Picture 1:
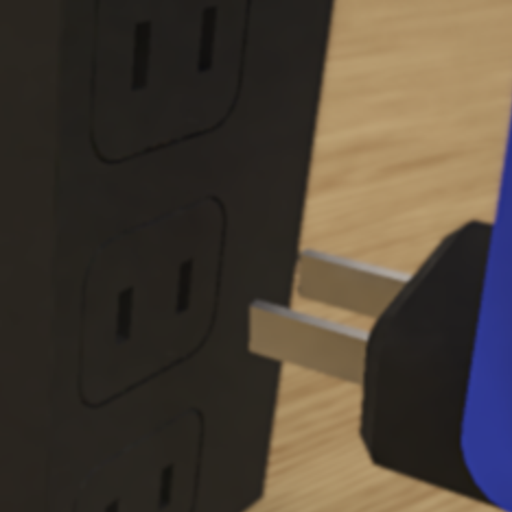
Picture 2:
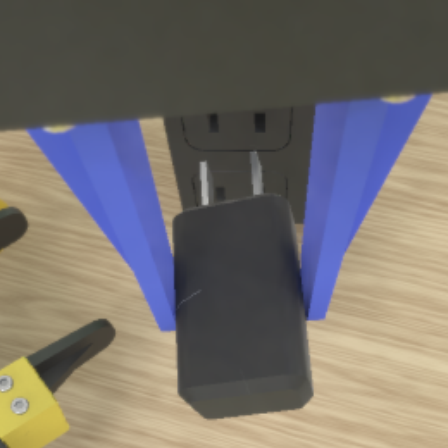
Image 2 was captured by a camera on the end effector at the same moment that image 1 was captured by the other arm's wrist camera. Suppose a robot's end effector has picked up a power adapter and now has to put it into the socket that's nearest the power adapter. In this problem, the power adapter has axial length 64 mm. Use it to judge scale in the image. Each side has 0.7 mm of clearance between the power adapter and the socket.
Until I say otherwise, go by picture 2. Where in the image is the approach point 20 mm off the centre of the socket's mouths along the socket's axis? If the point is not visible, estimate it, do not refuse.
(233, 186)
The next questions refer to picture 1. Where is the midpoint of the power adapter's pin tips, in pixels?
(275, 297)
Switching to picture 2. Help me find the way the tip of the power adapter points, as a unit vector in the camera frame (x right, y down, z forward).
[-0.06, -0.94, 0.33]
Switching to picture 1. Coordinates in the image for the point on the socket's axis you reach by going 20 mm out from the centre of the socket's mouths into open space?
(284, 353)
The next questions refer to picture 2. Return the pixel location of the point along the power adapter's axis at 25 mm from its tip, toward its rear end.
(237, 250)
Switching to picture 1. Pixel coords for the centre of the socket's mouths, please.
(155, 301)
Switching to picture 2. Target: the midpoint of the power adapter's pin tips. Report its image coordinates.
(230, 163)
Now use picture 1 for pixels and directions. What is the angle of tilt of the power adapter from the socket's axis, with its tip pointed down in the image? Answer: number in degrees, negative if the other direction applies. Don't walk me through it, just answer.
4
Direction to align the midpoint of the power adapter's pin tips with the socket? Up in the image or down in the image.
down
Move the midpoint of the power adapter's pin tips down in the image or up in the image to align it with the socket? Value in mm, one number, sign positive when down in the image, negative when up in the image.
6
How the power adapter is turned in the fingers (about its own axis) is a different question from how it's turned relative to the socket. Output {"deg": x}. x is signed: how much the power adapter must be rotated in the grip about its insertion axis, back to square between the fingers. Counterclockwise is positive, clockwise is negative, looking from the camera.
{"deg": -11}
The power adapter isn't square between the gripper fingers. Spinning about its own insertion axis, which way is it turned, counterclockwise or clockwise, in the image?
counterclockwise
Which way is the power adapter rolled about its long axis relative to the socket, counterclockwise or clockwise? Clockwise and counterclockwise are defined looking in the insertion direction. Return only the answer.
counterclockwise
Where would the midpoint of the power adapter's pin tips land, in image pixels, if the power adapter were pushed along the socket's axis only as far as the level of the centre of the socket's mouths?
(157, 253)
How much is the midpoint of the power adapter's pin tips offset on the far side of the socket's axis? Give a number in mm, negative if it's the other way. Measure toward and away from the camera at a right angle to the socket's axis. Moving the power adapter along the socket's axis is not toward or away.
-4
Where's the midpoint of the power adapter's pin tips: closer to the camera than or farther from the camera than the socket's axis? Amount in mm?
4 mm closer
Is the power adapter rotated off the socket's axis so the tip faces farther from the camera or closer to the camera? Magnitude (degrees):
5 deg closer
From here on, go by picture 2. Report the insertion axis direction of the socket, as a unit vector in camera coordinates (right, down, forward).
[0.05, -0.95, 0.30]
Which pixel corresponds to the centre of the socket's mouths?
(236, 122)
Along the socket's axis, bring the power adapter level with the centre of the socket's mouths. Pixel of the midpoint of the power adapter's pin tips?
(233, 104)
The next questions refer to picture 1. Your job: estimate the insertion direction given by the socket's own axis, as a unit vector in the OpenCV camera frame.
[-0.75, -0.35, 0.56]
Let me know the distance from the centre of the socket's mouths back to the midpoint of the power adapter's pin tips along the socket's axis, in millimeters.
18
